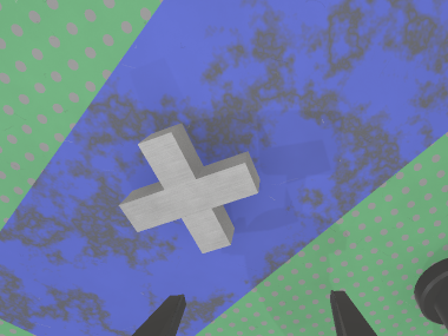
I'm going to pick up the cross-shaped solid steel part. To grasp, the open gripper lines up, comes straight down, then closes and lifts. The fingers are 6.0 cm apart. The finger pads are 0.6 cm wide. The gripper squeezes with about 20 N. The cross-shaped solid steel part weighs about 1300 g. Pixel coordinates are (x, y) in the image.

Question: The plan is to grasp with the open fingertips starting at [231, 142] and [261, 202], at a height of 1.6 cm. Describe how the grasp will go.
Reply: It swings in the fingers, since they grip too far from its center of mass.
